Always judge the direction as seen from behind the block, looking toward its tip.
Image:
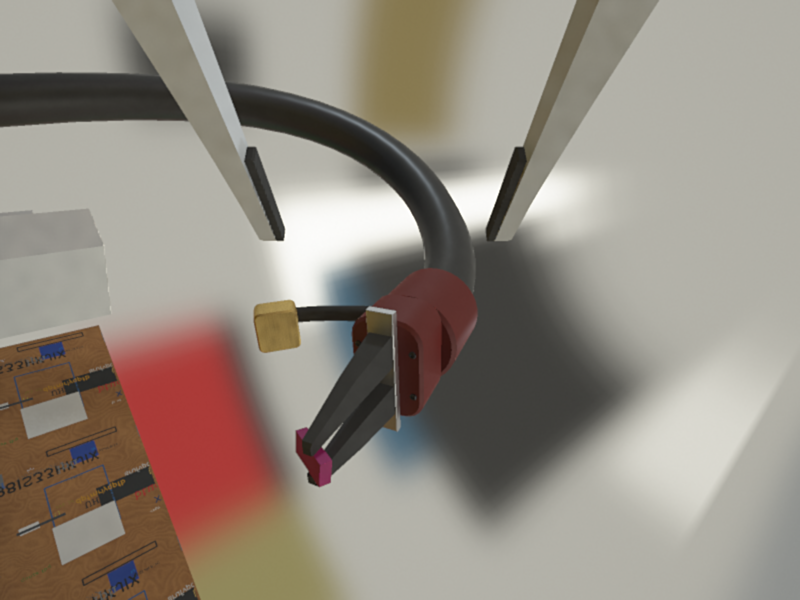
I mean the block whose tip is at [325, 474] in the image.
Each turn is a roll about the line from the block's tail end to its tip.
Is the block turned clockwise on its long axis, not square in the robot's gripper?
No
